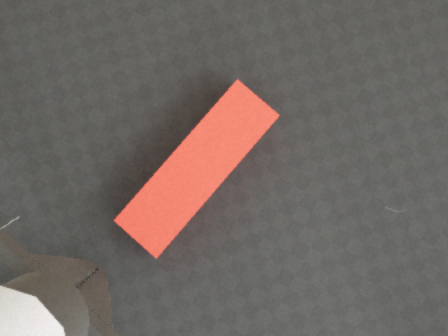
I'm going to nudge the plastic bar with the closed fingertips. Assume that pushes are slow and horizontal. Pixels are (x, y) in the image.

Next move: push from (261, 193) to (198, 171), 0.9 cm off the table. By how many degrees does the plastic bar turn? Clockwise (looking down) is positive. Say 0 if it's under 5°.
0
